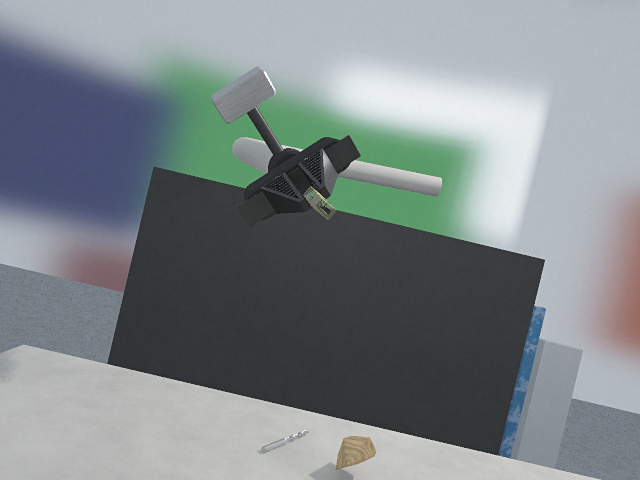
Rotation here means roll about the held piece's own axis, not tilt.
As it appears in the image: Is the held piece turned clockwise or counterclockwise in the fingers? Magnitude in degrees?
counterclockwise, 19°
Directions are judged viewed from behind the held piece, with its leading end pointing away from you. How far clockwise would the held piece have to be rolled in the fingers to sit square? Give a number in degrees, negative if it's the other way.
-19
